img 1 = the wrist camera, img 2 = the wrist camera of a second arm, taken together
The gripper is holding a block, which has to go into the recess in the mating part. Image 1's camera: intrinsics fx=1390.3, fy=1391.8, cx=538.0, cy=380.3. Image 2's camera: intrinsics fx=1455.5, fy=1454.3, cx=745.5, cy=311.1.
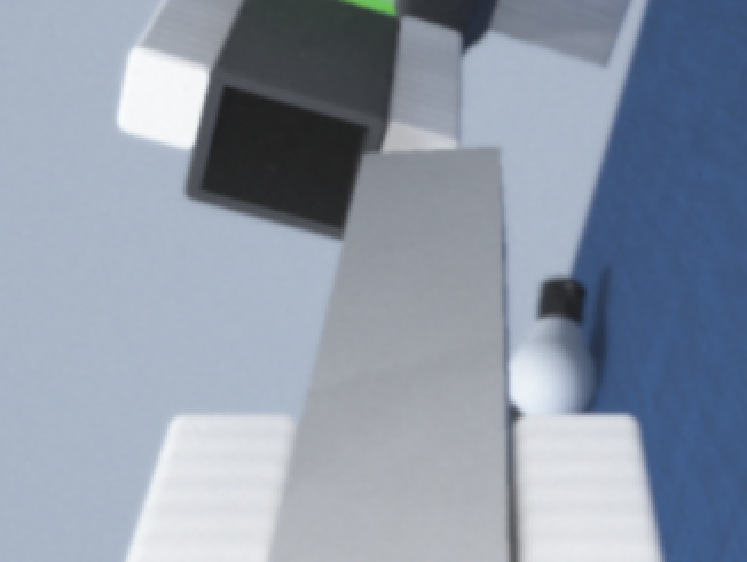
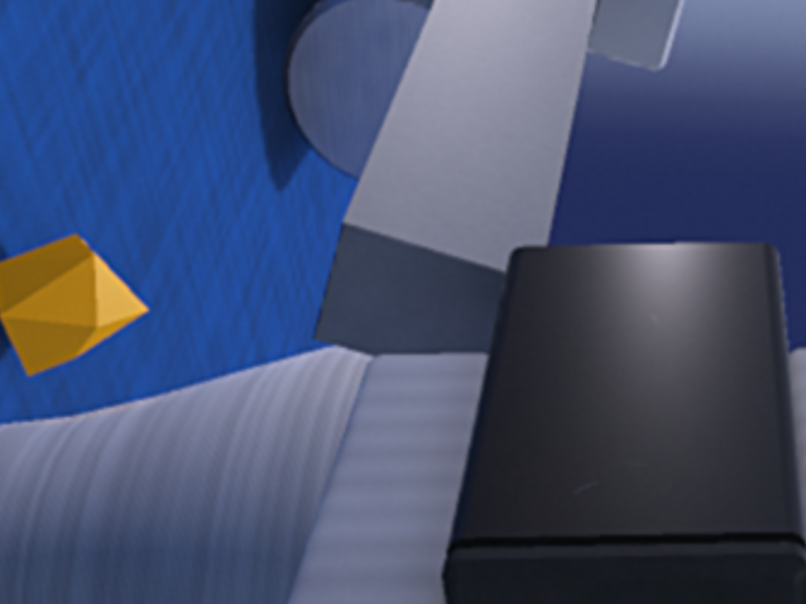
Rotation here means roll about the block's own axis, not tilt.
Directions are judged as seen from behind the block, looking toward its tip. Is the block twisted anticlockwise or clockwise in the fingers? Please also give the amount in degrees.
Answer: anticlockwise, 3.9°
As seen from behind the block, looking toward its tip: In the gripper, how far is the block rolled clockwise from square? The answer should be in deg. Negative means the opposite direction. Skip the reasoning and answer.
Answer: -3.9
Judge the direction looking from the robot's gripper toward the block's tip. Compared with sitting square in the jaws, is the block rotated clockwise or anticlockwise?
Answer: anticlockwise
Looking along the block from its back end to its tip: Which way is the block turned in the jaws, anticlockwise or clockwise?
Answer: anticlockwise
